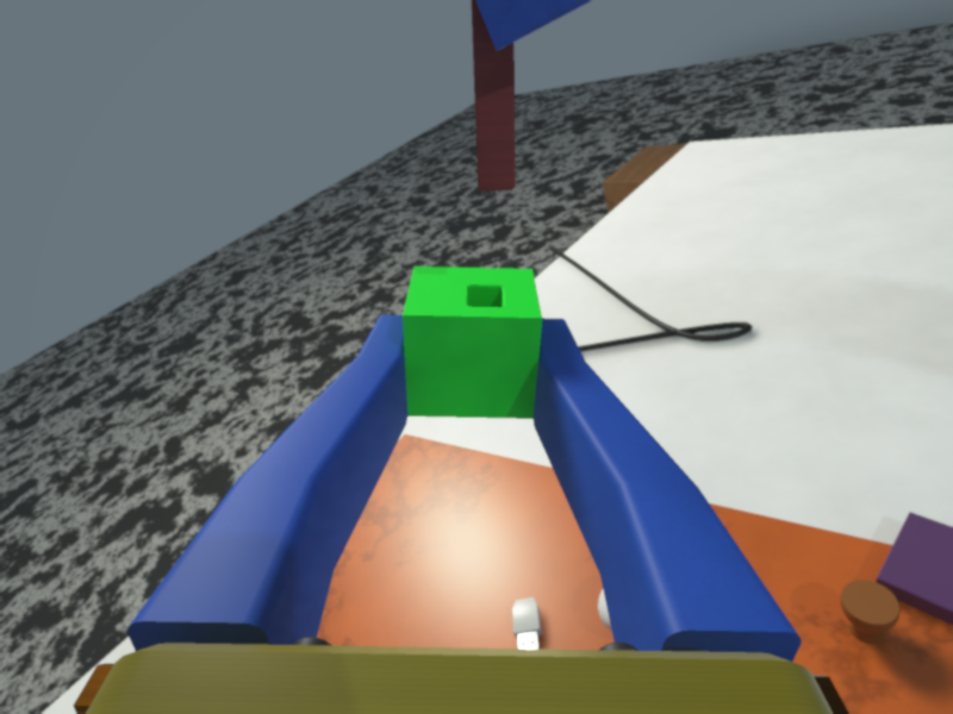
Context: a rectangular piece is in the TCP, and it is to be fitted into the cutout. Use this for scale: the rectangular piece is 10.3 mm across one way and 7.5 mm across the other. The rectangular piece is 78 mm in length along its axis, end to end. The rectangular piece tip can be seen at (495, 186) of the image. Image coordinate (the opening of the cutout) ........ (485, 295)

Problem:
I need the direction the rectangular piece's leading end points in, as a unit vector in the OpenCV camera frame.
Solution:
[0.04, 0.89, 0.45]
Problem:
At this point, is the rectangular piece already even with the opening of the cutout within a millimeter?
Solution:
No
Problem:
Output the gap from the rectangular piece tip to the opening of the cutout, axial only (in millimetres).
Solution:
27.8 mm
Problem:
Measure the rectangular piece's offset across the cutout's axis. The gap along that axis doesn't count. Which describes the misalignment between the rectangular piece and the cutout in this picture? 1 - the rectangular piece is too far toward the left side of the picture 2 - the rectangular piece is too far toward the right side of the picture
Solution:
2
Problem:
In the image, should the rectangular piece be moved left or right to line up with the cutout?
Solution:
Left
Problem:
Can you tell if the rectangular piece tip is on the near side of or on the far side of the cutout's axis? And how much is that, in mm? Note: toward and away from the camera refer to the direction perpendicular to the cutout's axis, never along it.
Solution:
Near side, 5.0 mm
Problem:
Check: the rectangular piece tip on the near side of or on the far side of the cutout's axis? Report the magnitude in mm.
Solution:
Near side, 5.0 mm
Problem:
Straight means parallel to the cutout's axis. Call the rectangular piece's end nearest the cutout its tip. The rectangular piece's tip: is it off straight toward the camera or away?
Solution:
Toward, by 6°.
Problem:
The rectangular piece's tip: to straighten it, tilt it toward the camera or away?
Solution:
Away, by 6°.
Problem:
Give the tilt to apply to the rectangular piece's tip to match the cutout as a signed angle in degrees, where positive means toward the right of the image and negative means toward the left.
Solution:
-4°
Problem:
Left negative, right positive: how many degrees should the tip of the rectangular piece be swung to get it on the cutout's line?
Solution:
-4°
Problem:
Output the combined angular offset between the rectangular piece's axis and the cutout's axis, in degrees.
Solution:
7°
